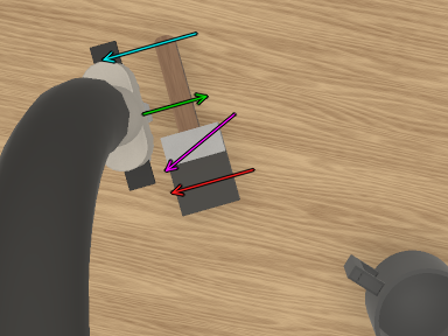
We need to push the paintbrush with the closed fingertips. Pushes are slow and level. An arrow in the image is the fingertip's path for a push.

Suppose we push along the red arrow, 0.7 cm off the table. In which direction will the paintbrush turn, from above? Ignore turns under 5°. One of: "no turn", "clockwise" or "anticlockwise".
clockwise
